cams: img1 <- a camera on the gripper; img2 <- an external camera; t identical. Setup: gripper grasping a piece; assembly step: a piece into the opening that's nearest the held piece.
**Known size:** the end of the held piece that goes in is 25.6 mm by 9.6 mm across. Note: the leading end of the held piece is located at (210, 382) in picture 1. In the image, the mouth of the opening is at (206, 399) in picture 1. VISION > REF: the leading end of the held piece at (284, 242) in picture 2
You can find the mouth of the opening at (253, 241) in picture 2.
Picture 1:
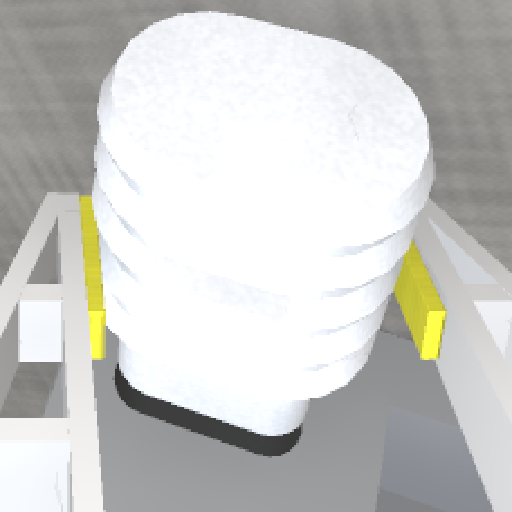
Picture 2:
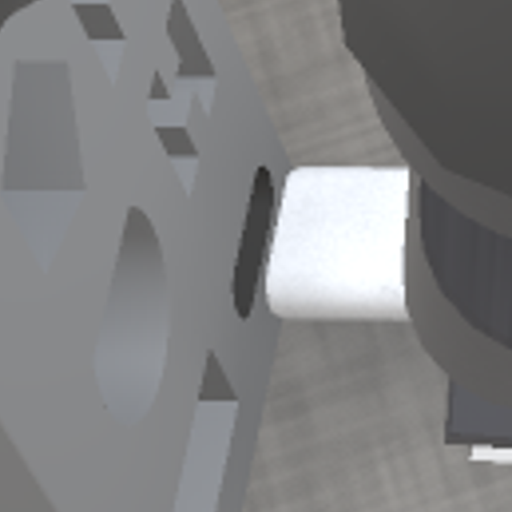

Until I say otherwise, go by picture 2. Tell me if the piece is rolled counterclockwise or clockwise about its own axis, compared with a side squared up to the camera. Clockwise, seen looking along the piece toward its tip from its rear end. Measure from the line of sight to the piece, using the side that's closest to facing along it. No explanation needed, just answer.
clockwise

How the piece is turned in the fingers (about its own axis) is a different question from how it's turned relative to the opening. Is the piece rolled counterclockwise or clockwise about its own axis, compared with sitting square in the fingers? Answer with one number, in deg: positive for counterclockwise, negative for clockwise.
-20.2

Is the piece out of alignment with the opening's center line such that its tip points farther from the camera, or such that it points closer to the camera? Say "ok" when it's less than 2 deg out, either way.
ok

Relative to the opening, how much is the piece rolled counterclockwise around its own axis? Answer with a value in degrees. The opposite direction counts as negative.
0.0
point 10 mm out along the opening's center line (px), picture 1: (214, 363)
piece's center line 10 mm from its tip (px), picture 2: (349, 243)
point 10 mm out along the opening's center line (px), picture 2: (318, 242)
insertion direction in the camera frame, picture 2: [-1.00, -0.02, 0.08]
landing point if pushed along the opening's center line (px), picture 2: (253, 241)
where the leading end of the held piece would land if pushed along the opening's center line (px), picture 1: (206, 399)

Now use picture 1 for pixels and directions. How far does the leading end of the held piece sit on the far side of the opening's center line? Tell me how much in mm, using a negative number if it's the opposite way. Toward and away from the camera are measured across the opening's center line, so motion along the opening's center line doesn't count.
0
